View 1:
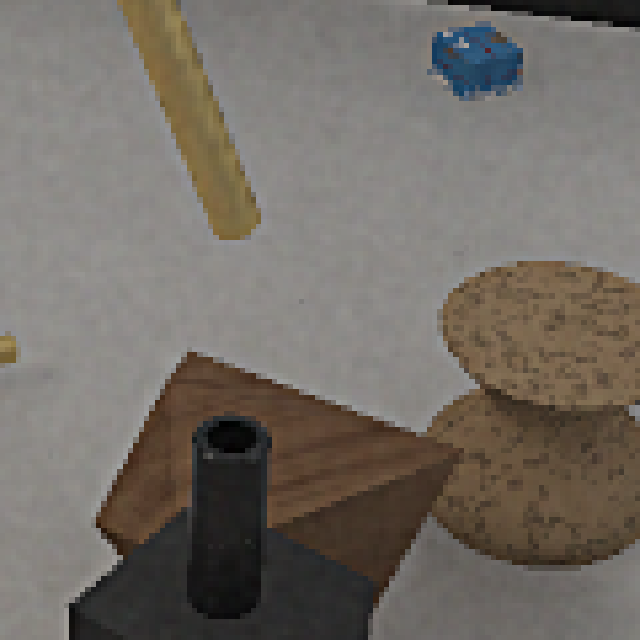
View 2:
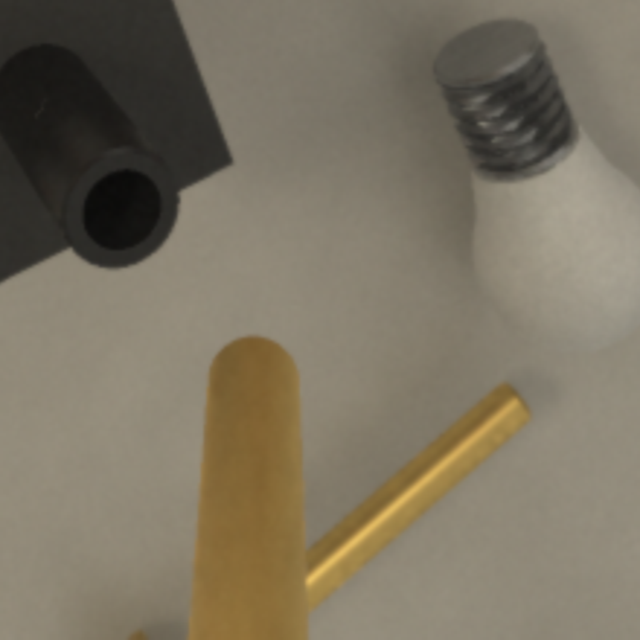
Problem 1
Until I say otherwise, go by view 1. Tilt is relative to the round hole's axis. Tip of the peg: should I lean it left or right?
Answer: Left.
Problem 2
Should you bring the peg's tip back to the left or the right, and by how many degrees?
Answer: The left, 19°
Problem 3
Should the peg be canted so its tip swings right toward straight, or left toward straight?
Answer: Left
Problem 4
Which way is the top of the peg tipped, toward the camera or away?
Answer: toward
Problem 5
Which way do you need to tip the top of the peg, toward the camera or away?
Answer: away
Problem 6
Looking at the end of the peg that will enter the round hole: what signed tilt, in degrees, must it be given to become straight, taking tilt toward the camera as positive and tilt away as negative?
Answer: 8°
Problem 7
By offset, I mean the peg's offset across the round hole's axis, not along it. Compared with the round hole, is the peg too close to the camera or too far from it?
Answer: Too far
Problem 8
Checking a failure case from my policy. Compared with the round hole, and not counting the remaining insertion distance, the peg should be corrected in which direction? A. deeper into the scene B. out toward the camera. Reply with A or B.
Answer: B
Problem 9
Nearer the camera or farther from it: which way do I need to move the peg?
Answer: Nearer the camera.
